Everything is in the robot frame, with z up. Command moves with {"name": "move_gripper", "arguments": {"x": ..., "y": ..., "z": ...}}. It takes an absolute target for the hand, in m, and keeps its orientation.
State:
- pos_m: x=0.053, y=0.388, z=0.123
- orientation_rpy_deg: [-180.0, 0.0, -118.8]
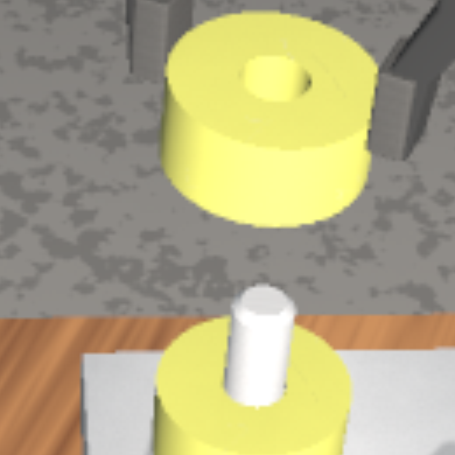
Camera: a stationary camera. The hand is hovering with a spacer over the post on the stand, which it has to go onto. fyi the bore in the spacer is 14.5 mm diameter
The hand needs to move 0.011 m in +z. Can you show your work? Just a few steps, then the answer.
Now at x=0.053, y=0.388, z=0.123
Move by x=0.000, y=0.000, z=0.011
x: 0.053 + 0.000 = 0.053
y: 0.388 + 0.000 = 0.388
z: 0.123 + 0.011 = 0.134
Final answer: {"name": "move_gripper", "arguments": {"x": 0.053, "y": 0.388, "z": 0.134}}
